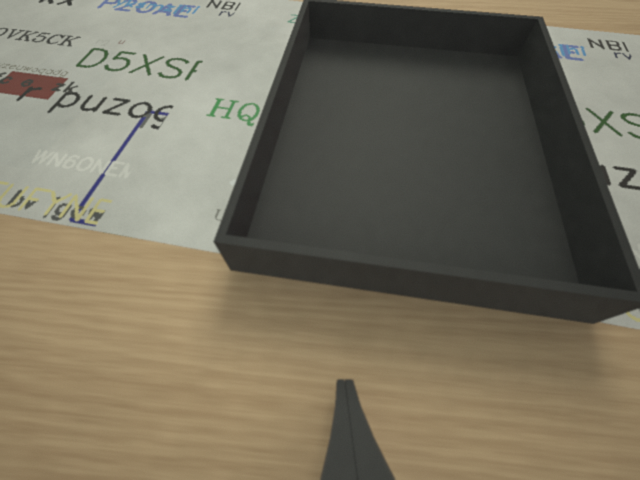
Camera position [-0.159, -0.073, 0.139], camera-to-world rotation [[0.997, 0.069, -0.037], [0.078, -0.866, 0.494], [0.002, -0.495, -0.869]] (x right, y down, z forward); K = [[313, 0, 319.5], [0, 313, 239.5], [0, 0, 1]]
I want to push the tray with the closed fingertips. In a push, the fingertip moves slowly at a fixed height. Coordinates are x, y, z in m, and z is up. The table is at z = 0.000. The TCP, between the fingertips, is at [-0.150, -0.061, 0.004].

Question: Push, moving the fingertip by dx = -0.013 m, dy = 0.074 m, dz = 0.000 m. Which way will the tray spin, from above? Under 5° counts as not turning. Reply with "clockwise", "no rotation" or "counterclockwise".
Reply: clockwise
